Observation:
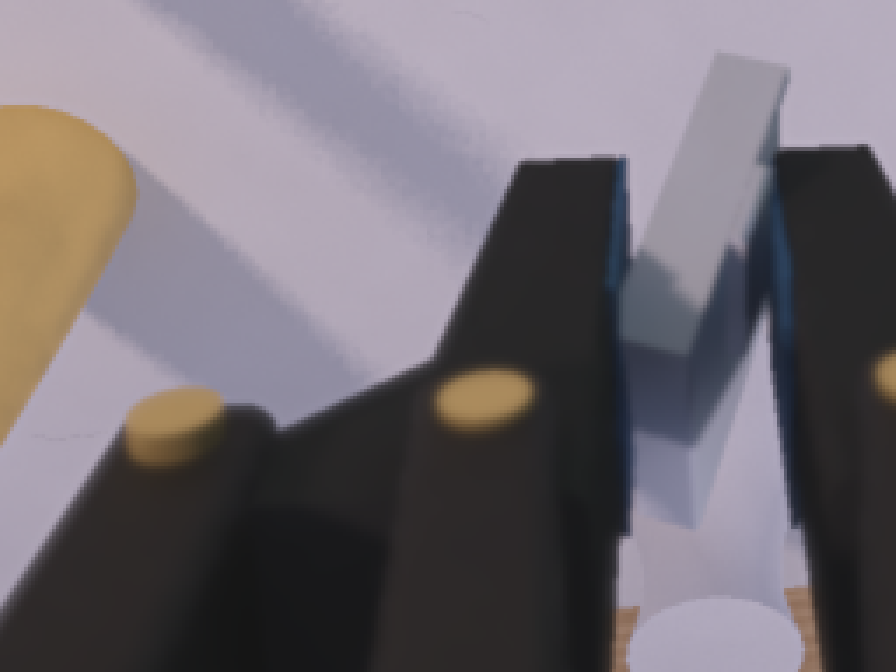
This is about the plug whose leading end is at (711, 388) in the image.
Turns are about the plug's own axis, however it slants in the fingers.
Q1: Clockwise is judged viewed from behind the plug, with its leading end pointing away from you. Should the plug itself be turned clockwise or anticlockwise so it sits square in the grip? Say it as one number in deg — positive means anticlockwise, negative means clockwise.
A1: 19
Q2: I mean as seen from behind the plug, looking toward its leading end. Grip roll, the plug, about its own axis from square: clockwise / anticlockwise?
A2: Clockwise
